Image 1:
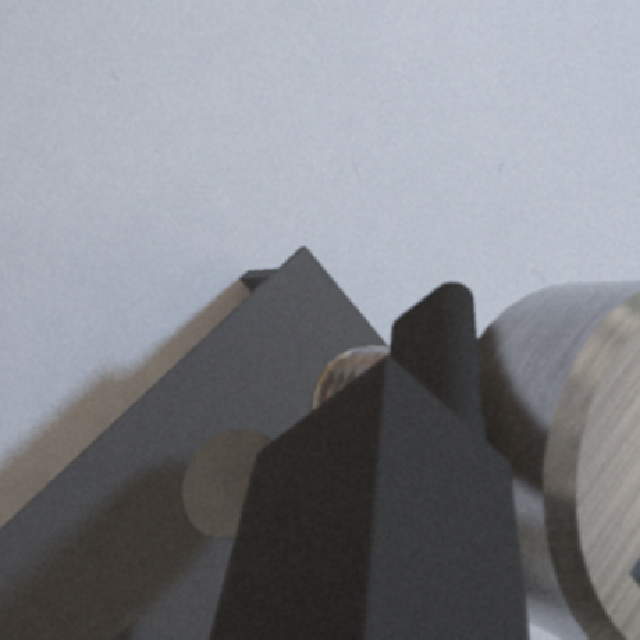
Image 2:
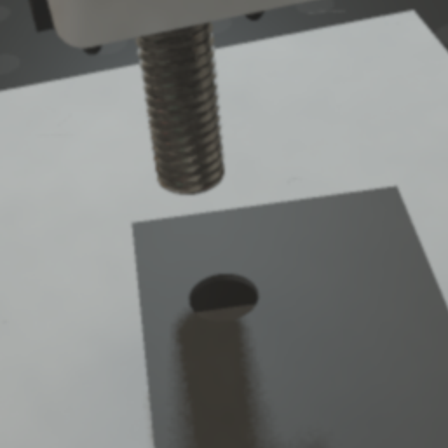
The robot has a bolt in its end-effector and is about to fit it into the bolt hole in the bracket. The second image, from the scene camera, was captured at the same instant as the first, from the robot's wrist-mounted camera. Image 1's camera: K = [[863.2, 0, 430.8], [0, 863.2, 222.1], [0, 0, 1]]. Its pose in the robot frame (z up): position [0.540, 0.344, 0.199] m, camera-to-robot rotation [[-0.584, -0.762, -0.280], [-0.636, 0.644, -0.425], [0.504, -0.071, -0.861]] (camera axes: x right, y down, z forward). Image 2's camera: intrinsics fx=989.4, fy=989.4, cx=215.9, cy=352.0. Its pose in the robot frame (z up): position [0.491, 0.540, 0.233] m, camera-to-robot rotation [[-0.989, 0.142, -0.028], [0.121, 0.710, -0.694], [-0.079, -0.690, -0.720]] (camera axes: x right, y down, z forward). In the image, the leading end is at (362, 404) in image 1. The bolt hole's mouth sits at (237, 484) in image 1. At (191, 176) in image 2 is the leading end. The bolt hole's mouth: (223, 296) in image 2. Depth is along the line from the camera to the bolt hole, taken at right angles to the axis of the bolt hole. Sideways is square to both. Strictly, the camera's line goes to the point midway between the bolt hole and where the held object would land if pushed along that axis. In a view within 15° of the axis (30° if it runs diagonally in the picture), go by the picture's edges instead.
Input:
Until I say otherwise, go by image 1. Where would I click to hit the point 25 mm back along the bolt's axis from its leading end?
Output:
(442, 421)
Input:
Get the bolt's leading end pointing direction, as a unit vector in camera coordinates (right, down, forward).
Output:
[-0.52, 0.08, 0.85]
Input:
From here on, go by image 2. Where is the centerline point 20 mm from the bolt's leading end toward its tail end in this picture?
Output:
(183, 114)
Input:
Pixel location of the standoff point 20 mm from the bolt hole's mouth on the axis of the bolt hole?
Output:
(218, 243)
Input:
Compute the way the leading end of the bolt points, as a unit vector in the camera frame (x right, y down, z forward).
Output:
[0.08, 0.71, 0.70]
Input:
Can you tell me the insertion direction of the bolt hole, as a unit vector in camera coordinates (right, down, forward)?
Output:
[0.08, 0.69, 0.72]
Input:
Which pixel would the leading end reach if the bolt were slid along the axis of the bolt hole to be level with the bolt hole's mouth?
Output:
(200, 253)
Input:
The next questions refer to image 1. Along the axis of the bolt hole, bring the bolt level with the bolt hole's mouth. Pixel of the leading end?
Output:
(298, 388)
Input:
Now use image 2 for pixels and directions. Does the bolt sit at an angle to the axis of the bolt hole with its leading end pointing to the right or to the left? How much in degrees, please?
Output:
0°
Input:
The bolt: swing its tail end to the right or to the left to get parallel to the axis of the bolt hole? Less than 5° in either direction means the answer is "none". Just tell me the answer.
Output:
none
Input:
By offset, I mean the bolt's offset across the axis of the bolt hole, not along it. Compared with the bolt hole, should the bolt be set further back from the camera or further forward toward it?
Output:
Further forward
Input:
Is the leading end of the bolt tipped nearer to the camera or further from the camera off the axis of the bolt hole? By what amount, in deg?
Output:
1° nearer
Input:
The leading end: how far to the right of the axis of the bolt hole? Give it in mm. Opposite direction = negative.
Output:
-5.5
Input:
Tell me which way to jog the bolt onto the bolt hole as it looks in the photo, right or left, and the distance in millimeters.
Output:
Right, 5.5 millimeters
